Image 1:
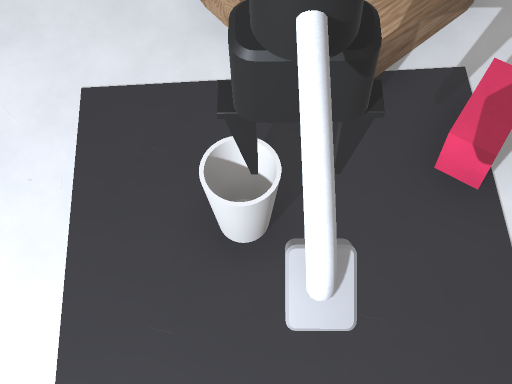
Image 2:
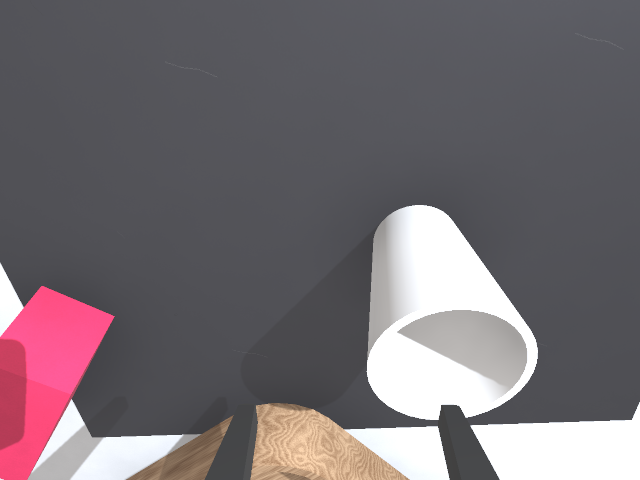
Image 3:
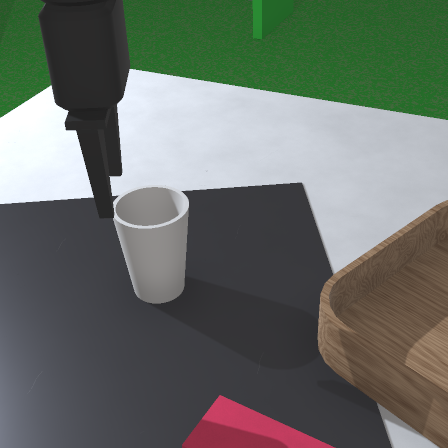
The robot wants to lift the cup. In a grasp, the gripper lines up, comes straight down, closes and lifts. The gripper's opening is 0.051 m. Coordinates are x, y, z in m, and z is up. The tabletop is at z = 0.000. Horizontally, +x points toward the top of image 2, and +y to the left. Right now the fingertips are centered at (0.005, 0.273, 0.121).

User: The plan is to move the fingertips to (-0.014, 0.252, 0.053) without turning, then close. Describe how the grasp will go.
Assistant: It's held firmly, and lifts cleanly.

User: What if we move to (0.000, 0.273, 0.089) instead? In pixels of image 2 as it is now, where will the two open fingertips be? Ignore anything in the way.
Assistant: (269, 342) and (418, 342)

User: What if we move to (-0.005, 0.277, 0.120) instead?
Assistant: (246, 428) and (420, 429)

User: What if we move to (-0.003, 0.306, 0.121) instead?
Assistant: (142, 428) and (319, 429)
